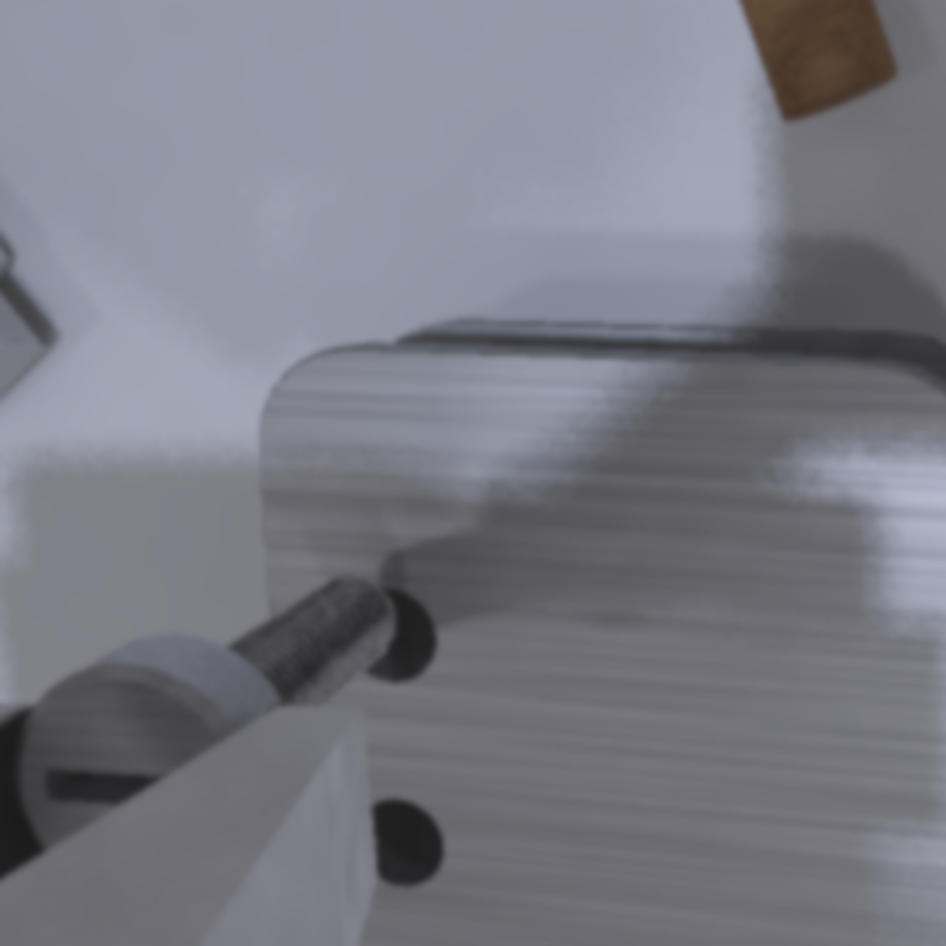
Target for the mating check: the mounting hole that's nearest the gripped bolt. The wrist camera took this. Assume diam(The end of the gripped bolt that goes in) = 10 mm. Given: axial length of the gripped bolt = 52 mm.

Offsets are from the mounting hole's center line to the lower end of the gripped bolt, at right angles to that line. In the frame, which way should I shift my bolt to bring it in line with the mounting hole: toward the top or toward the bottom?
bottom
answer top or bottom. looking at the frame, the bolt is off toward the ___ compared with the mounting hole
top
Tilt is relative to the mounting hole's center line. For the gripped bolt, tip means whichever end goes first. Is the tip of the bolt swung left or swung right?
It's swung left.
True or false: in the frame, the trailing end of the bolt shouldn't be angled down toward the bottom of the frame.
False
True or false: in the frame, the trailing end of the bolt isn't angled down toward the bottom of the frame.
True
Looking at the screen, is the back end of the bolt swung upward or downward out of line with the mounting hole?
upward
